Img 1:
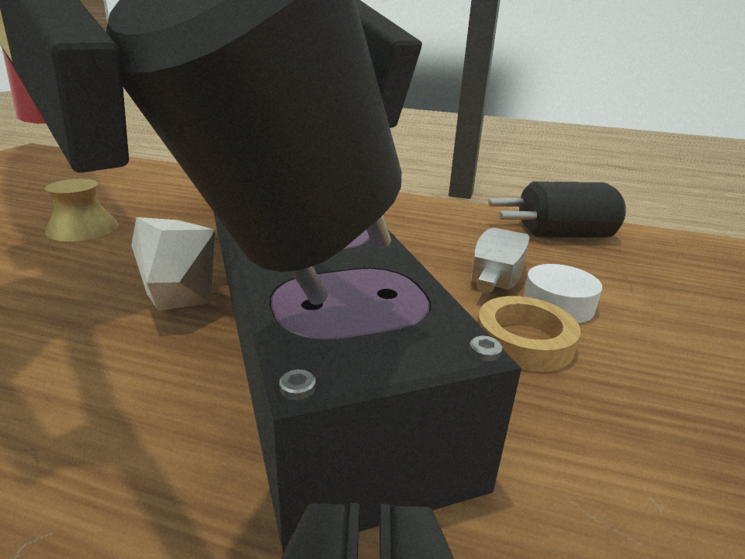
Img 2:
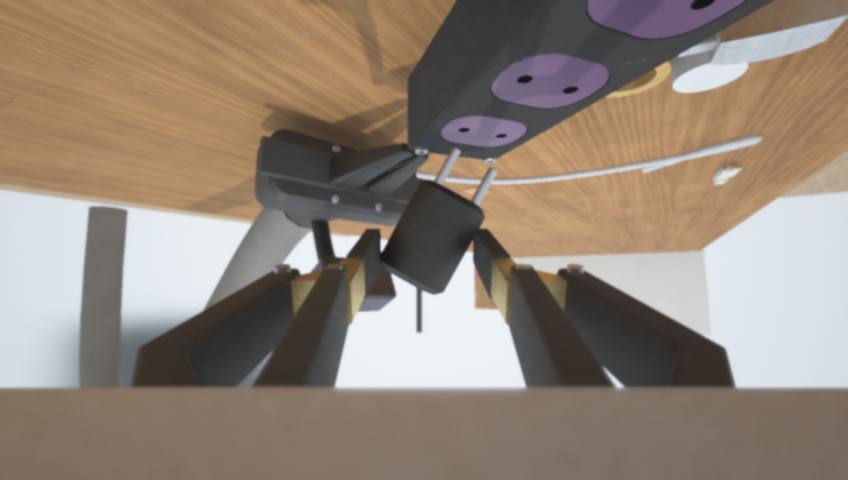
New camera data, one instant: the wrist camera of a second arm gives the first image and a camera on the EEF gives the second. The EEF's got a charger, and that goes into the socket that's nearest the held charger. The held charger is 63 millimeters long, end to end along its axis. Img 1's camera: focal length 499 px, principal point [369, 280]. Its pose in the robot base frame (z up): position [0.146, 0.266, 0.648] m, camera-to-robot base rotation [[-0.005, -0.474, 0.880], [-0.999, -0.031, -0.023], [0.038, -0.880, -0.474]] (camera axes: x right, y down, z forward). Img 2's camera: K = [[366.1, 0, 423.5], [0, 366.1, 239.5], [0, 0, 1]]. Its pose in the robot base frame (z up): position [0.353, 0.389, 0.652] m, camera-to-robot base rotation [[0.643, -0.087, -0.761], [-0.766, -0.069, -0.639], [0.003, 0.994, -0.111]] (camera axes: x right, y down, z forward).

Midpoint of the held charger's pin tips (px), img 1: [351, 269]
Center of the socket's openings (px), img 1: [350, 299]
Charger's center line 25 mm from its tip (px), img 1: [313, 189]
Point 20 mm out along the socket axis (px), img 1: [352, 221]
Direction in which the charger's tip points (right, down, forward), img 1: [0.25, 0.57, 0.78]
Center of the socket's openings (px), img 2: [483, 133]
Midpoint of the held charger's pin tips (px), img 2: [475, 159]
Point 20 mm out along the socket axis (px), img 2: [484, 176]
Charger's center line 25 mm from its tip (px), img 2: [448, 207]
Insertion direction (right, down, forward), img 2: [0.00, -0.99, 0.11]
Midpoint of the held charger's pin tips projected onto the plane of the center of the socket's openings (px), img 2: [474, 136]
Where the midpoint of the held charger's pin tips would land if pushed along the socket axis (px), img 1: [350, 310]

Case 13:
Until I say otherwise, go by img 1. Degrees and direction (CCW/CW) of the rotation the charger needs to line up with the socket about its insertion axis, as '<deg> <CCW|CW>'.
19 CW

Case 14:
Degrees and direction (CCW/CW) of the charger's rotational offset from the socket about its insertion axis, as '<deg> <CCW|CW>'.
19 CCW

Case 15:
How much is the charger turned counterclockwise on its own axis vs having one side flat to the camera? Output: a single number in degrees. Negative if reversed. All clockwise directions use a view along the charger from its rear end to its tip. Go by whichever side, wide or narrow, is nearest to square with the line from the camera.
20

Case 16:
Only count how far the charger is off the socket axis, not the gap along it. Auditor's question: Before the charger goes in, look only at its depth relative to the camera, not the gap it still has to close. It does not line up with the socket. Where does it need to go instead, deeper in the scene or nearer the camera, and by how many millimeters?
Deeper in the scene, 5 mm

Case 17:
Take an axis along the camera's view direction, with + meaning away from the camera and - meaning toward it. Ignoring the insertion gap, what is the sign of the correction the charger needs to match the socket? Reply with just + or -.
+

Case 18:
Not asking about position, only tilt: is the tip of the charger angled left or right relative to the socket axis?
Right

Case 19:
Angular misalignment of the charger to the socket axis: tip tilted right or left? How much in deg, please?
Right, 17°

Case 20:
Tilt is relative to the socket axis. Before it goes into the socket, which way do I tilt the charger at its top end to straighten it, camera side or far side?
Far side

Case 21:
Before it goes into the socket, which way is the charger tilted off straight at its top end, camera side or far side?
Camera side

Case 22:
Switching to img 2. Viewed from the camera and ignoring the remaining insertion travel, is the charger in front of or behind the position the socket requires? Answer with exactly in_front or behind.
behind

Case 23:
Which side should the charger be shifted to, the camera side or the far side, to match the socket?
The camera side, 3 mm.
